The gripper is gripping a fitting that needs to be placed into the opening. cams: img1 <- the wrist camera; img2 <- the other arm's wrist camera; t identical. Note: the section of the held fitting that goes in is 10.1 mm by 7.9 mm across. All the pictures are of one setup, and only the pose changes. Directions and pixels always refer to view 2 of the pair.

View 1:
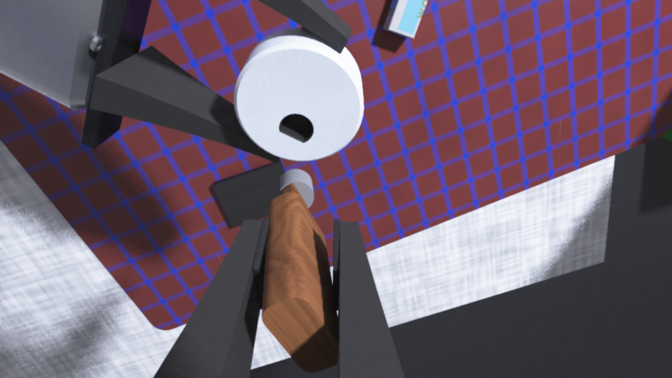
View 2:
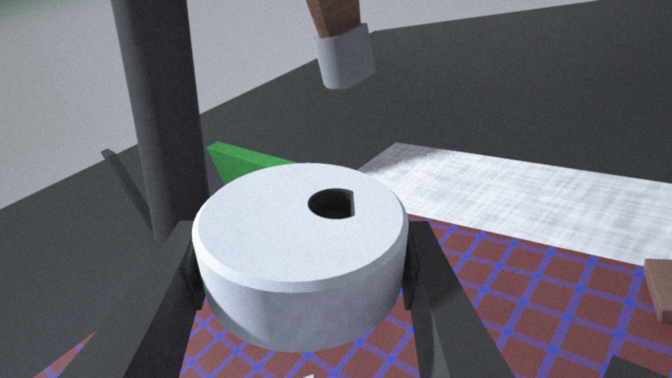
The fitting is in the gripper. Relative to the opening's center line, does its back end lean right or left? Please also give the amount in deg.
left, 13°
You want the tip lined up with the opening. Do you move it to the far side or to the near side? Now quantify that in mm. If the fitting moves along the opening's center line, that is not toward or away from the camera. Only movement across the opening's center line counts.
near side, 3.5 mm
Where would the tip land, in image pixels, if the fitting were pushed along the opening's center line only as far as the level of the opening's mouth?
(348, 194)
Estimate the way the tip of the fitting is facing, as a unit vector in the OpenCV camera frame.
[0.22, 0.84, 0.49]

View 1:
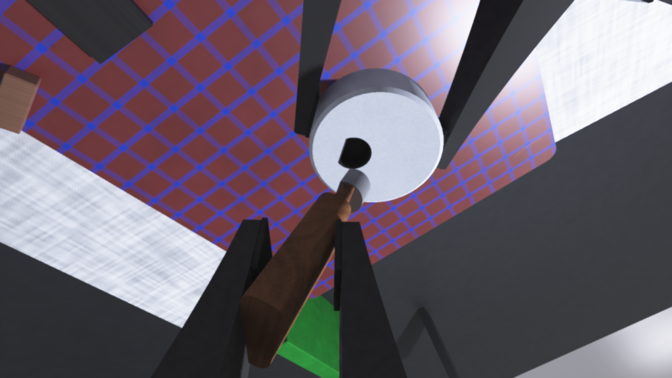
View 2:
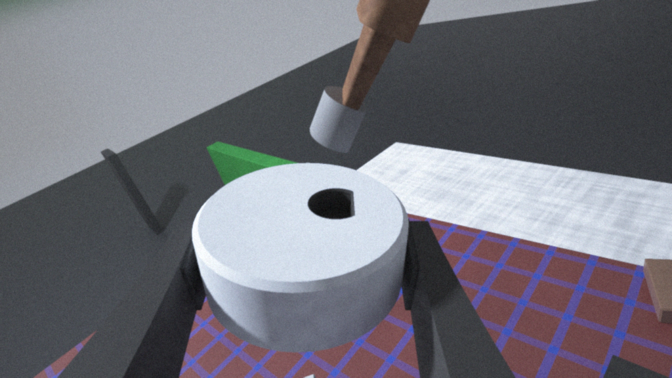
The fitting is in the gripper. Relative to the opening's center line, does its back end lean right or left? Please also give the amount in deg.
right, 21°
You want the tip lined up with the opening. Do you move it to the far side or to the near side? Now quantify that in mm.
near side, 1.7 mm
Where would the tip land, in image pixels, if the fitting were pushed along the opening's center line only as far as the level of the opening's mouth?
(333, 198)
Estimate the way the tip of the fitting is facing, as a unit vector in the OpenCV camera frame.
[-0.36, 0.79, 0.50]

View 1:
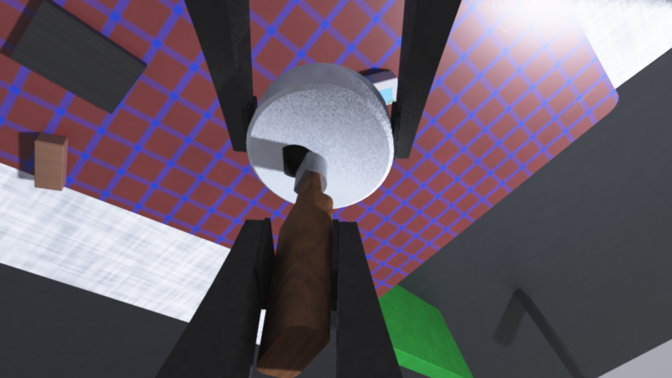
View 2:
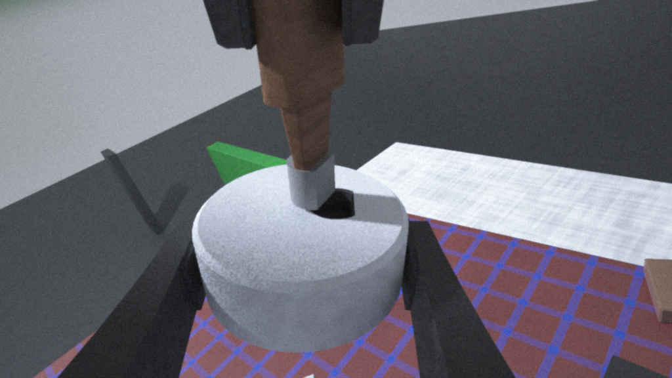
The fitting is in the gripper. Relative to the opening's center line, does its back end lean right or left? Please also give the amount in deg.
left, 2°
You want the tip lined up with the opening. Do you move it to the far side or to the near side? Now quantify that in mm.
near side, 0.6 mm
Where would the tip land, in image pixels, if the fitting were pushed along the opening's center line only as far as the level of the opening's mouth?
(314, 201)
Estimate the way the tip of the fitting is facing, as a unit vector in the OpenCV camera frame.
[0.04, 0.86, 0.50]

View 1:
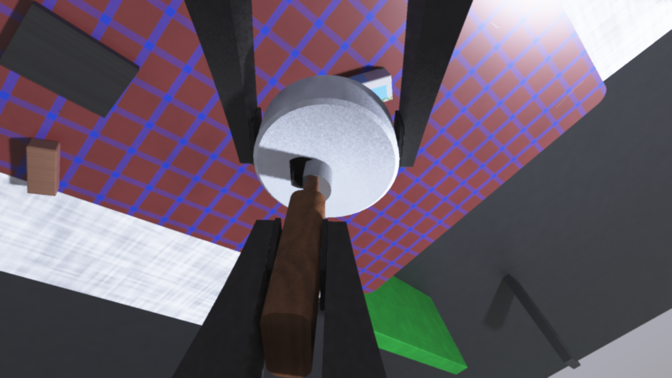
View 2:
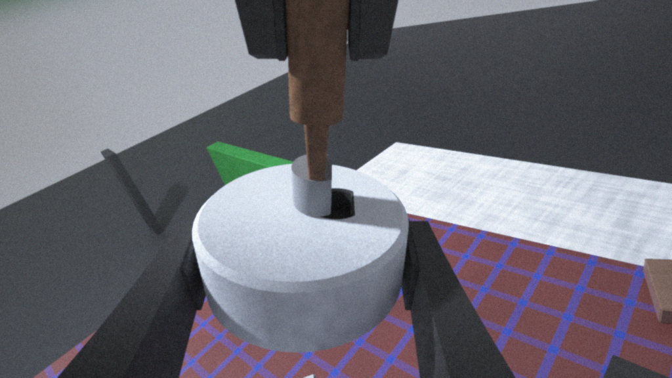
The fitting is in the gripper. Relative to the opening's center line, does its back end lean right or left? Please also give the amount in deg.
right, 2°
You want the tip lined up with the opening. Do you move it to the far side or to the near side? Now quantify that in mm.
far side, 0.4 mm
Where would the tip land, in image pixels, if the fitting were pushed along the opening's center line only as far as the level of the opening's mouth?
(317, 204)
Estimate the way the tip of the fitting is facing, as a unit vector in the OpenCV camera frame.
[-0.04, 0.81, 0.59]
